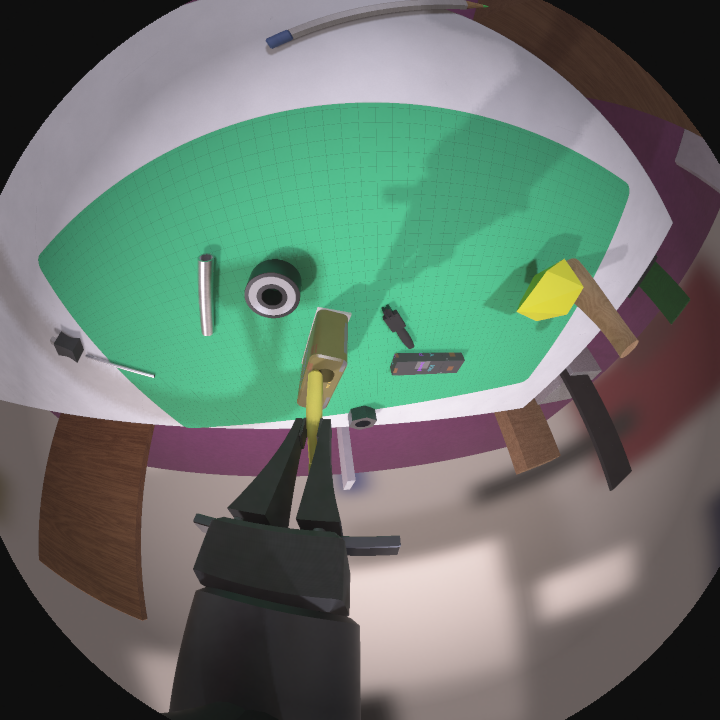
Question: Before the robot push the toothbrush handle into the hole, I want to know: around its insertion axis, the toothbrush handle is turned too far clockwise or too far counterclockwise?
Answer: Too far counterclockwise
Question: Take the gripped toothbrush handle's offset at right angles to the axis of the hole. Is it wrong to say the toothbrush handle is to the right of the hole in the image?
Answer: Yes
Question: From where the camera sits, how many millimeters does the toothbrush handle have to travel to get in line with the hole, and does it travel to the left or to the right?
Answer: 7 mm, to the right
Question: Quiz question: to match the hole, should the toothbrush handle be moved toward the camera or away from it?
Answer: Away from it
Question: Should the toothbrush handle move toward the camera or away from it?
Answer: away
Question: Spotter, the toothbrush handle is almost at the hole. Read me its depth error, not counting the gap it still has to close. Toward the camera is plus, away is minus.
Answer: +4 mm
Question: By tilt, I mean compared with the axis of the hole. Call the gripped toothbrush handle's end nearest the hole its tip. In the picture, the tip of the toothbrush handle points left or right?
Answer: left
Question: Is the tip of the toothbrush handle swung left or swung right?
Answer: It's swung left.
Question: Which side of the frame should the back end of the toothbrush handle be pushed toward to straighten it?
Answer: Left
